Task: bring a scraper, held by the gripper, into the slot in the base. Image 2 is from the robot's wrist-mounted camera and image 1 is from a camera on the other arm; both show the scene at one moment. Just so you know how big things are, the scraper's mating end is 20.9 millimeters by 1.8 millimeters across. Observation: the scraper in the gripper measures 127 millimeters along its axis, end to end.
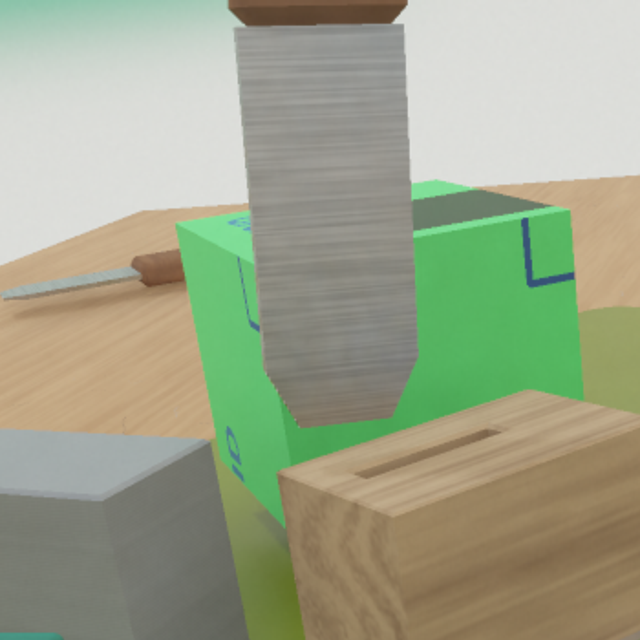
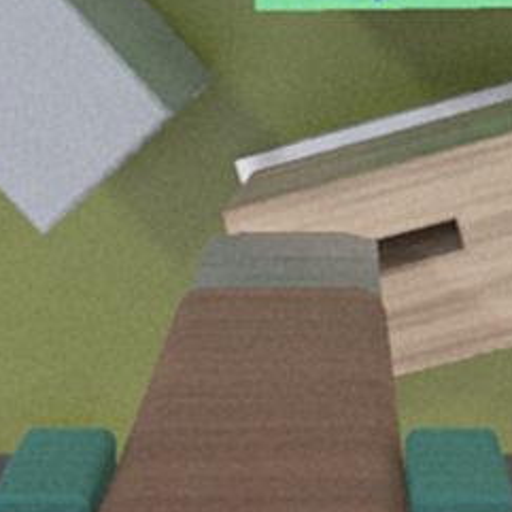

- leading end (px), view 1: (345, 422)
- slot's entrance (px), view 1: (429, 449)
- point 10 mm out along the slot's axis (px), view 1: (421, 377)
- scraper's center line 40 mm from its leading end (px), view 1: (325, 102)
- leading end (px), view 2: (293, 234)
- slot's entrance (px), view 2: (374, 257)
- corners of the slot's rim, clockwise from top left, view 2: (284, 264), (456, 218), (465, 250), (294, 295)
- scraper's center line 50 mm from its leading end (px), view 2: (281, 329)
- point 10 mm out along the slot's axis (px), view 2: (368, 275)
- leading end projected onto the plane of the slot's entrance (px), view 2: (298, 226)
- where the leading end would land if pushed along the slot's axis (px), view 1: (351, 457)

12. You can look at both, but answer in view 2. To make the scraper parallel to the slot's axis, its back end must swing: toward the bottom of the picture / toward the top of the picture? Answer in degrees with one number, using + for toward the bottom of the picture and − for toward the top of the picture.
1

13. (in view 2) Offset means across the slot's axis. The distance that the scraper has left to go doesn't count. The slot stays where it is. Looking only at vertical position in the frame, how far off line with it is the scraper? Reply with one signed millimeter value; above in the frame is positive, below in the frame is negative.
+3.9 mm

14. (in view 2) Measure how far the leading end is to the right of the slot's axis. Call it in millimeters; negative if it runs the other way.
-10.1

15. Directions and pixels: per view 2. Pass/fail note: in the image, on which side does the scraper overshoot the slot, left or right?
Left

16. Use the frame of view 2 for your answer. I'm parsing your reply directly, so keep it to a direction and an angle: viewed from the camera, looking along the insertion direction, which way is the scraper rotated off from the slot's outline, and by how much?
clockwise 16°

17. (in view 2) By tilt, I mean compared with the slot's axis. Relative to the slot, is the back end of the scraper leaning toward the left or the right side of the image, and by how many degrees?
Toward the right side, 5 degrees

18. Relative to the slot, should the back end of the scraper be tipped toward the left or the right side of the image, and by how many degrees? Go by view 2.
Toward the left side, 5 degrees
